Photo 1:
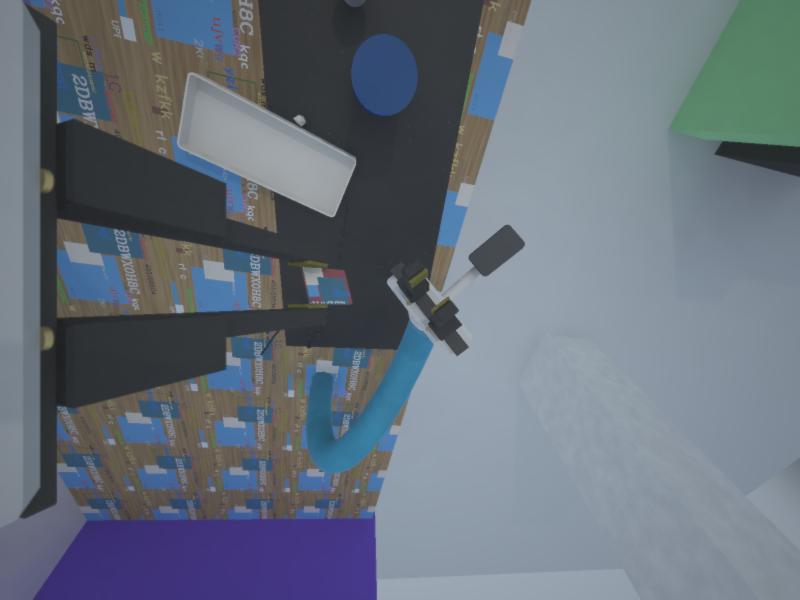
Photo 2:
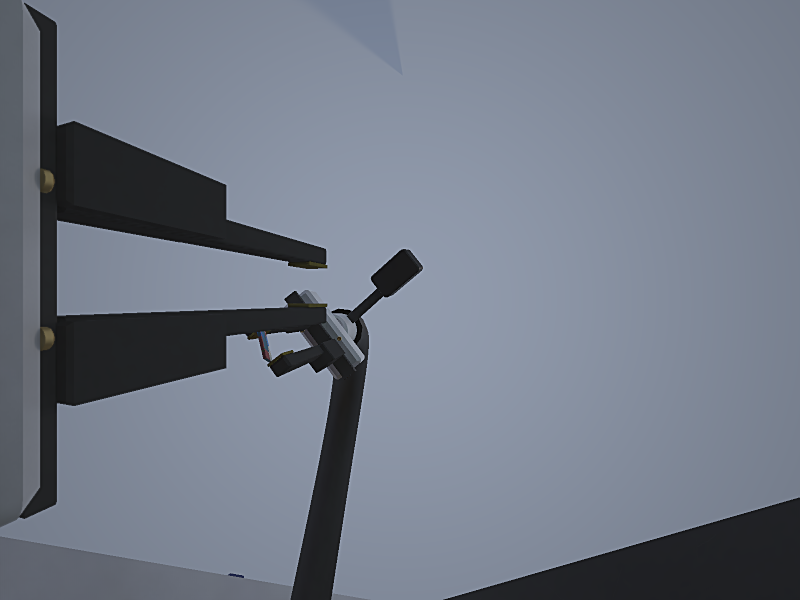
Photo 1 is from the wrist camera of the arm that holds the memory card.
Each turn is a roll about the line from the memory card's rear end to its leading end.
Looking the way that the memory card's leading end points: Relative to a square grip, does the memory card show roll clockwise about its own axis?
no

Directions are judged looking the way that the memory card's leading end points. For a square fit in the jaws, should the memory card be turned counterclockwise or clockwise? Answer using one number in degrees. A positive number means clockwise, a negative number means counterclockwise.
+21

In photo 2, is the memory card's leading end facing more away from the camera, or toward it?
toward

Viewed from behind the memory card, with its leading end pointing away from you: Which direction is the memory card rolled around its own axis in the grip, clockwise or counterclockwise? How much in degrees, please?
21° counterclockwise
